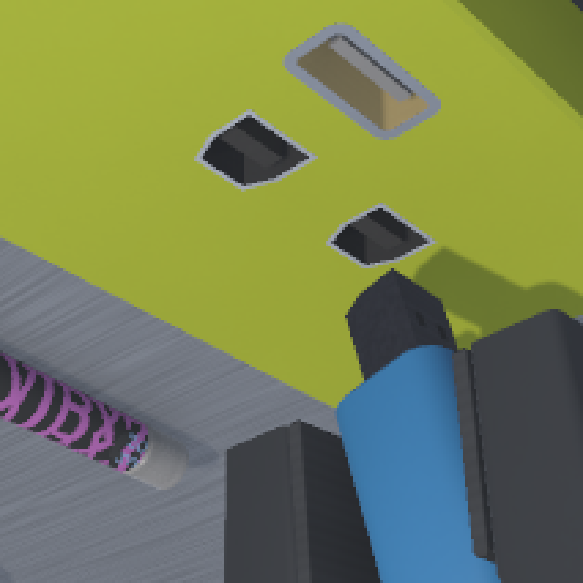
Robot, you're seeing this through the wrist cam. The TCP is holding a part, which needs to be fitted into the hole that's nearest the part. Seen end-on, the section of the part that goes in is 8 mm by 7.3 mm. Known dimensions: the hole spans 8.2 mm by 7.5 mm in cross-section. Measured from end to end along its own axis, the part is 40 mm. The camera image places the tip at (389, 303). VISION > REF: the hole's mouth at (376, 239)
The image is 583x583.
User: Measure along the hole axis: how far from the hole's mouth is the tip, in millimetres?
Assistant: 8 mm
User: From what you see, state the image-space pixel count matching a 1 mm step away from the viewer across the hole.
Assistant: 5.7
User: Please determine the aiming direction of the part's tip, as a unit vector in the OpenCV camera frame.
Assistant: [-0.20, -0.86, 0.48]
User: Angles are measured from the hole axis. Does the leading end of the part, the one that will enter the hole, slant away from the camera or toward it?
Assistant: away
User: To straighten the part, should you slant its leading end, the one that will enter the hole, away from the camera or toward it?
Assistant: toward
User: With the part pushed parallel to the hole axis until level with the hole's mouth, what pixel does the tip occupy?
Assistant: (385, 234)
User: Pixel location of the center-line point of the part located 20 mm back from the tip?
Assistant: (440, 464)
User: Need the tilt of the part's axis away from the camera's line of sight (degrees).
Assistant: 51°
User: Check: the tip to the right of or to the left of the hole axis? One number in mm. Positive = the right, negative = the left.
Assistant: 1
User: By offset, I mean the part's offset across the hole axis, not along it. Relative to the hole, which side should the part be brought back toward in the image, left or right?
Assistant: Left
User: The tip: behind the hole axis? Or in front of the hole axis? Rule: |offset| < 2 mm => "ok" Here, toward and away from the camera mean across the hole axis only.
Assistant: ok
